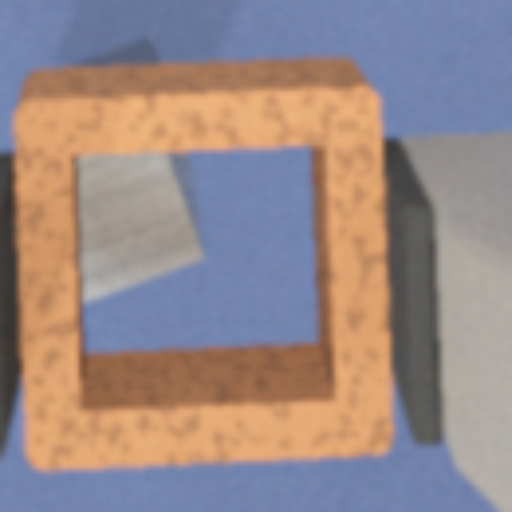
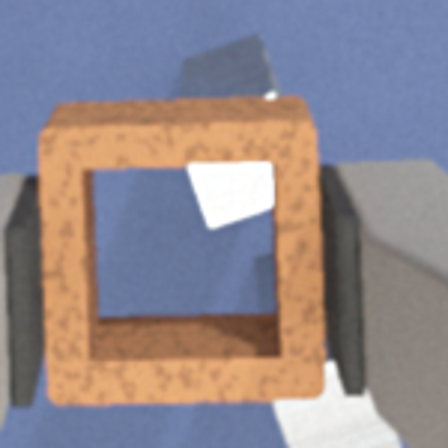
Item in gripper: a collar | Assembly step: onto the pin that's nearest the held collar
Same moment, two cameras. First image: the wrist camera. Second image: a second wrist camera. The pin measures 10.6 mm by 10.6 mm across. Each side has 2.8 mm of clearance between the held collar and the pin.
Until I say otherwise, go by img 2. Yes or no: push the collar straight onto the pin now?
No. Twist the collar 18° counterclockwise, as seen from its rear end. Move the collar 0.6 cm right and 0.3 cm up in the image. Then guide it straight on.
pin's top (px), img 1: (116, 217)
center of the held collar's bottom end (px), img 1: (197, 230)
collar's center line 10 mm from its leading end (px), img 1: (203, 276)
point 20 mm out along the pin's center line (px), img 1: (115, 305)
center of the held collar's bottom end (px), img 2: (183, 226)
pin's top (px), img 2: (242, 160)
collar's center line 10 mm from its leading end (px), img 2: (181, 262)
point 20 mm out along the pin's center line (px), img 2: (247, 219)
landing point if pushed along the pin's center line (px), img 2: (186, 187)
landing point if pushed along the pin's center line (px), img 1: (190, 180)
